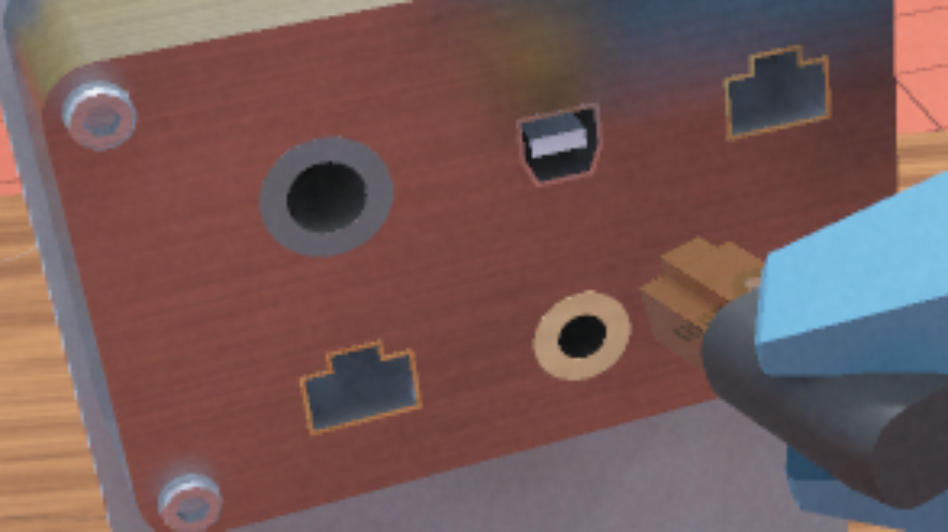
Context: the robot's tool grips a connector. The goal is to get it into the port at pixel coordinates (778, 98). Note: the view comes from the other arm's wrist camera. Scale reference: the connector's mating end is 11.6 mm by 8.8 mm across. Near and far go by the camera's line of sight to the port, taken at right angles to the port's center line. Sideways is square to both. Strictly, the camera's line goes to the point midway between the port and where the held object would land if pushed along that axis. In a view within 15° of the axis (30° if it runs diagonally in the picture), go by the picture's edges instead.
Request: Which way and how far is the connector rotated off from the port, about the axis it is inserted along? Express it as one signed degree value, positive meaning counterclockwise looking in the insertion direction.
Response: +9°
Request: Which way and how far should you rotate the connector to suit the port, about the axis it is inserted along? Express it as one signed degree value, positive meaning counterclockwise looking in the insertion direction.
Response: -9°
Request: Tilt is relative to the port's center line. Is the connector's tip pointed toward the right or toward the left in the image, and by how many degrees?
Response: Toward the left, 12°
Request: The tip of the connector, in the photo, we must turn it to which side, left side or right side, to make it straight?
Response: right
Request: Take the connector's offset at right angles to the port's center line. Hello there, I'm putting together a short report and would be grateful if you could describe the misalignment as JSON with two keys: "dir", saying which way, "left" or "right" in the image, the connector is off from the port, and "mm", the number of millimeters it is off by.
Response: {"dir": "left", "mm": 21}
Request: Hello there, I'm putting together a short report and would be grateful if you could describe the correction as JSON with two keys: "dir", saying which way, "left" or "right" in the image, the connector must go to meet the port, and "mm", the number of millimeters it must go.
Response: {"dir": "right", "mm": 21}
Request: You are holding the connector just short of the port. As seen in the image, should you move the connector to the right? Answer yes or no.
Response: Yes
